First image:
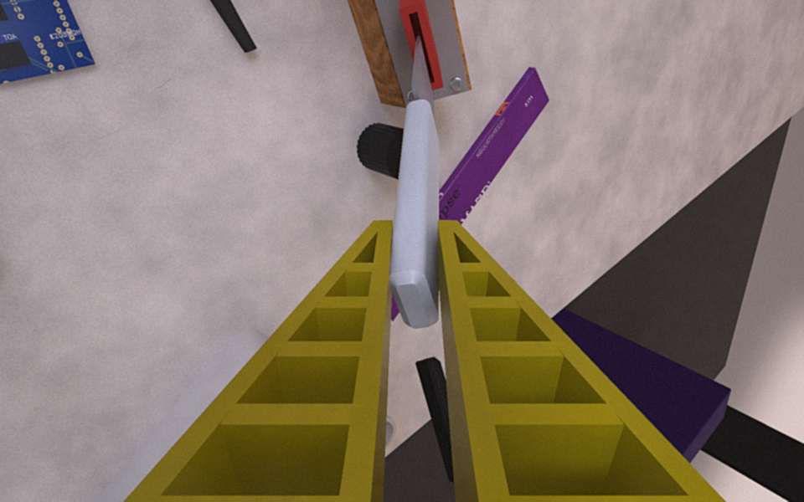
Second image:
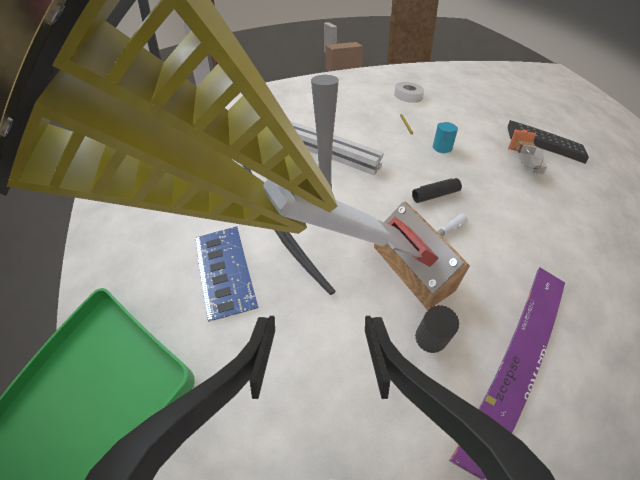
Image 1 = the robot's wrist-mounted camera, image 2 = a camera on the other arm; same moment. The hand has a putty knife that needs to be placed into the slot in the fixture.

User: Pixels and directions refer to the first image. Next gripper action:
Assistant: Swing the putty knife's back end 3° right and 4° closer to the camera, pivoting on its tip. Shift the putty knife 0.9 mm left and 6.6 mm closer to the camera. Then guide it straight in.

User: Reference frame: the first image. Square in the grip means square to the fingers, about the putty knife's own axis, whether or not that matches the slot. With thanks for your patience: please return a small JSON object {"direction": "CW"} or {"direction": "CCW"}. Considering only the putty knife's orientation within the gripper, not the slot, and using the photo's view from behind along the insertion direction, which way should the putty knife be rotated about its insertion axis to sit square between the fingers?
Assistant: {"direction": "CW"}

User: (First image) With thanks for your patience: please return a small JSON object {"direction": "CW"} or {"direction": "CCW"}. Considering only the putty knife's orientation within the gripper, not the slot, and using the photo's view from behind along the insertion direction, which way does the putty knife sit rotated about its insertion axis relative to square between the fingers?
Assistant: {"direction": "CCW"}

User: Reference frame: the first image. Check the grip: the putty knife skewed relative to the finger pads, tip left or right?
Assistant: right

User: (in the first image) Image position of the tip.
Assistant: [425, 67]

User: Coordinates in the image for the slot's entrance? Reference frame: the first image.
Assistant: [422, 49]

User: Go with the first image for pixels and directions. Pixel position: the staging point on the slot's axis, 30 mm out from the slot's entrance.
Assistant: [424, 73]

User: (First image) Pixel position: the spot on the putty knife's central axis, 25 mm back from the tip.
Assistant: [424, 93]

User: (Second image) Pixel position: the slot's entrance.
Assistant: [405, 237]

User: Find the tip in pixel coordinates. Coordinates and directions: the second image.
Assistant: [409, 243]

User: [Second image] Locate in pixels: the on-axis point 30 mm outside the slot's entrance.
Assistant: [387, 225]

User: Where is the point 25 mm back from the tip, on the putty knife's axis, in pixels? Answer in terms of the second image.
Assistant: [395, 237]

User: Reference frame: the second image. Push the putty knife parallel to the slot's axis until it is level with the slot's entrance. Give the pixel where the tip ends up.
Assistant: [410, 243]

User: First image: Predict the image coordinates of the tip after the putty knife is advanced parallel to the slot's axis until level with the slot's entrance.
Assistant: [425, 65]

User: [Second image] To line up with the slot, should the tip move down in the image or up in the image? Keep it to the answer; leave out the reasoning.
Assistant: up

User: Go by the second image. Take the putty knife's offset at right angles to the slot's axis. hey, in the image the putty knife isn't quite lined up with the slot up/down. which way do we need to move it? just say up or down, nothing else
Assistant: up

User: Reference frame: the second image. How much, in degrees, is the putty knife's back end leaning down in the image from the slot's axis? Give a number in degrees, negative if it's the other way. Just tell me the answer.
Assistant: 5

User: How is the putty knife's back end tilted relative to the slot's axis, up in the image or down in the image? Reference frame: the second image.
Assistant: down
